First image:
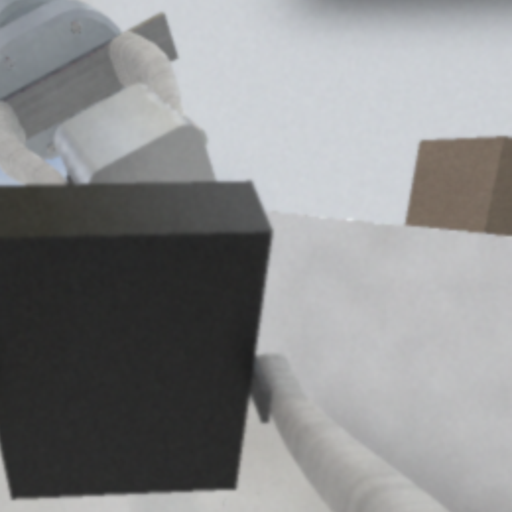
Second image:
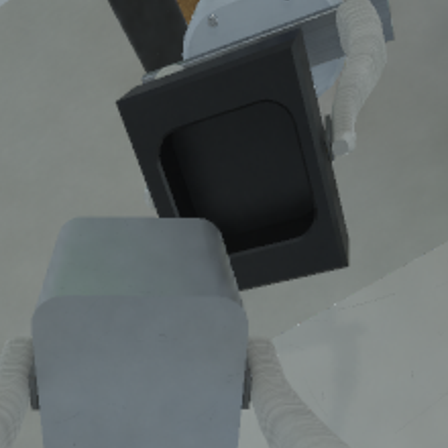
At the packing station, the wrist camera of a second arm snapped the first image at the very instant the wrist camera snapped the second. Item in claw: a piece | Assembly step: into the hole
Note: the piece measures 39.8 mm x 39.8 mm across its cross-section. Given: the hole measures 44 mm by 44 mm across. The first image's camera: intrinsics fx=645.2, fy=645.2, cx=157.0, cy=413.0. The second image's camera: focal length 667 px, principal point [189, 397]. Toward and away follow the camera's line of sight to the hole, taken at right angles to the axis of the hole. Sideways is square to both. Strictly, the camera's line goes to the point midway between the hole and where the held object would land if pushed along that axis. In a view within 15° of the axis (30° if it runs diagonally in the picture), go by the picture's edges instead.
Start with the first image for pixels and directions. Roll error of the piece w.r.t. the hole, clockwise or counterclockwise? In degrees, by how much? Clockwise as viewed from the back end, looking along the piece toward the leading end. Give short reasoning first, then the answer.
Across its leading end, its midline runs from [106, 233] to [214, 174]
Matched to the hole, that would run from [101, 212] to [217, 196]
So it's rolled about 21° clockwise
=> 21 deg clockwise

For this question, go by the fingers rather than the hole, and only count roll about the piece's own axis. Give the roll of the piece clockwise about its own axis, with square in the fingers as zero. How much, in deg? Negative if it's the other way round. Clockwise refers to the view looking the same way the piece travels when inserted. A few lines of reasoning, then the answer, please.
Across its leading end, its midline runs from [106, 233] to [214, 174]
Square in the fingers, that would run from [106, 233] to [214, 174]
So it's rolled about 0°
=> 0

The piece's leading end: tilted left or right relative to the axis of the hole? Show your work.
Leading end at [160, 204]
30 mm back along its center line: [132, 170]
If it were straight, that would be at [154, 167]
The difference has a component of 22.9 px left
At about 2.81 px/mm, that's 22.9 / 2.81 = 8.1 mm
Its back end leans asin(8.1 / 30) = 16° that way, so its leading end points right
=> right

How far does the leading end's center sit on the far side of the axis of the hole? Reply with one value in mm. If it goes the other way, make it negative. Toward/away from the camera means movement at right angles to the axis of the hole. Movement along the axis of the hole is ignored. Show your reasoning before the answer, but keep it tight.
The first image: leading end at [160, 204], hole at [116, 321]
The second image: leading end at [141, 295], hole at [236, 186]
Let g be the gap along the axis, d the offset away from the first image's camera, and s the offset to the right in the first image
s ≈ 15.4 mm
In the first image it looks 37.3 mm out along the axis: 0.57 g - 0.82 d + 0.07 s = 37.3
In the second image it looks 33.3 mm out along the axis: 0.34 g + 0.76 d + 0.56 s = 33.3
Solving: g = 67.1 mm, d = 2.5 mm
=> 2.5

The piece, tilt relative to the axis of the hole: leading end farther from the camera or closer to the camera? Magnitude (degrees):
0 deg

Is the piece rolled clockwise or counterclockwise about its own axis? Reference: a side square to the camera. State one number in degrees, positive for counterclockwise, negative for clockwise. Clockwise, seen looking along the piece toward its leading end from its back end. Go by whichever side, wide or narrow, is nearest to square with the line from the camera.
17
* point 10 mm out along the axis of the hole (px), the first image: [115, 299]
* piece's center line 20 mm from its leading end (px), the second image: [141, 330]
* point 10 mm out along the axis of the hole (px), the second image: [232, 197]
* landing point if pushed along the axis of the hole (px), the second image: [193, 202]
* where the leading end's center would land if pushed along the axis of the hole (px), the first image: [179, 323]

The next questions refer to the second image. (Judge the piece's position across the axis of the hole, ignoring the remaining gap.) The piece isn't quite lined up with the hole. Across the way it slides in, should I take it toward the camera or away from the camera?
toward
